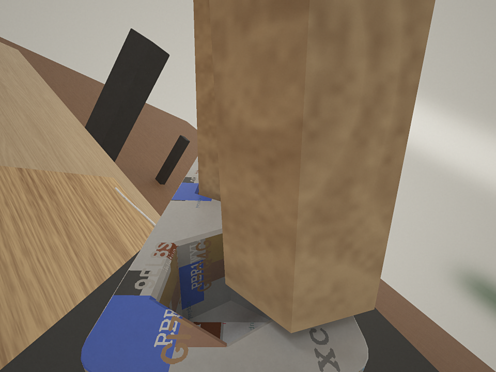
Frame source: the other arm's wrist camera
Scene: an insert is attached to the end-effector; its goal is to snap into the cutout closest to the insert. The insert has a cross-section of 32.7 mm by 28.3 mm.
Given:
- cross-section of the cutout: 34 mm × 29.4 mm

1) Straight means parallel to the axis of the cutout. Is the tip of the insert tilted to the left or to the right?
The tip is tilted to the right.
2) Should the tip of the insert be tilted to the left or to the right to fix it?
The tip should be tilted to the left.
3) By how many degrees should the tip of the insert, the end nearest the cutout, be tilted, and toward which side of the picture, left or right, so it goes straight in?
4.7° to the left
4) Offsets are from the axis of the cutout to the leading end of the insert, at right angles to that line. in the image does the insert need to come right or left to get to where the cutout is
left
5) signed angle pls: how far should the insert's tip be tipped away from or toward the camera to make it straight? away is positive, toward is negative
+4.0°
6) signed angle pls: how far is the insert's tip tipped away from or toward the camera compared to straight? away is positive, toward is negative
-4.0°
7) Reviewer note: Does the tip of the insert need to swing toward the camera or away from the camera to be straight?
The tip needs to swing 4.0° away from the camera.
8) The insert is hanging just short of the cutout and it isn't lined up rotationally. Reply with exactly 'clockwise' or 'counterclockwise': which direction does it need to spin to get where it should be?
counterclockwise
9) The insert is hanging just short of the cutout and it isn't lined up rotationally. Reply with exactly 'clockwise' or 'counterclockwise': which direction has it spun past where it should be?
clockwise
